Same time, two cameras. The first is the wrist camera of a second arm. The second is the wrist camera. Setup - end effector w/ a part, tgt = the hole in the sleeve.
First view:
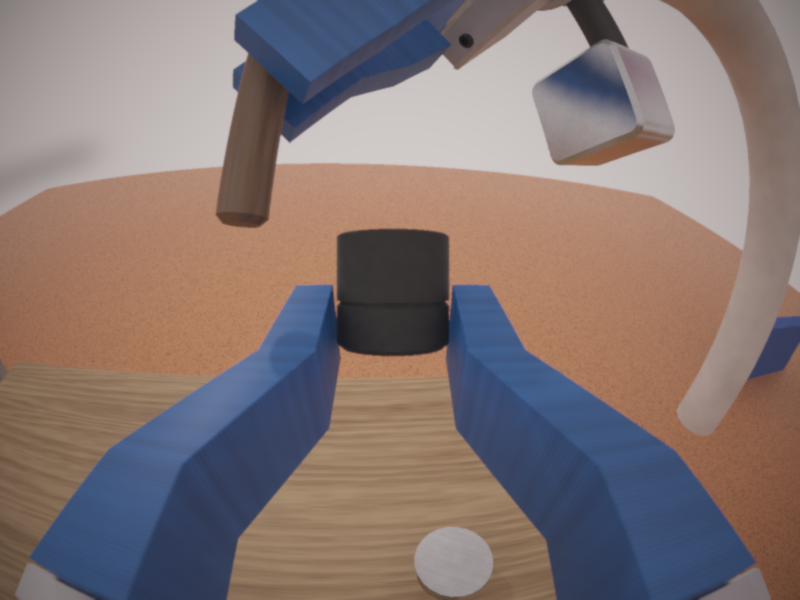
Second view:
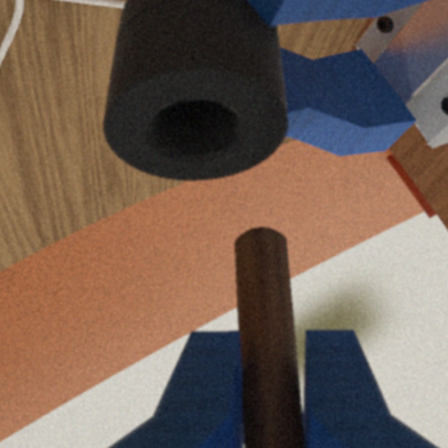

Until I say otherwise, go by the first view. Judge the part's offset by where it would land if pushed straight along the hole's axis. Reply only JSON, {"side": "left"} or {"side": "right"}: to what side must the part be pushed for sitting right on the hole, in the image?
{"side": "right"}
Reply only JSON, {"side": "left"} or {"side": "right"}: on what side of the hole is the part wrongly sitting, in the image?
{"side": "left"}
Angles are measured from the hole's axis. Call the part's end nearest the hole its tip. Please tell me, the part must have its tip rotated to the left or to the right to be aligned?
To the right.
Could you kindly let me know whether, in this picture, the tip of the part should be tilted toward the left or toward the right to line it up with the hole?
The tip should be tilted toward the right.
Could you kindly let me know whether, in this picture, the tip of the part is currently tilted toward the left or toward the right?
The tip is tilted toward the left.
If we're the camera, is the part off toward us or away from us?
toward us
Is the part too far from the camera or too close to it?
Too close to the camera, by 13.4 mm.
